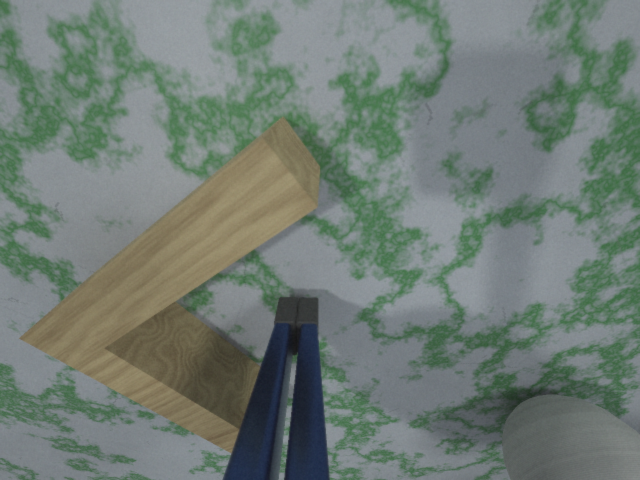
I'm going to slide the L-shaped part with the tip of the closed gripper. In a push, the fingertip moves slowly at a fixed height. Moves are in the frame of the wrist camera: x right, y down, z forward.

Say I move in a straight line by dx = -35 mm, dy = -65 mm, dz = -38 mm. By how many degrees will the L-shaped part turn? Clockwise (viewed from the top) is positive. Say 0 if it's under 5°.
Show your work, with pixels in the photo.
The push goes from [299, 313] to [175, 135].
In the photo, it goes mostly up.
The center of mass is at [187, 319]. Projected to the push's height, it's at [196, 303].
The push's line passes right of the center of mass.
Pushing up, right of the center of mass, turns it counterclockwise.
Answer: -29

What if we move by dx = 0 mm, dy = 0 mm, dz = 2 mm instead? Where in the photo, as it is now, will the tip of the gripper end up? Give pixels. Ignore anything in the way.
[299, 313]
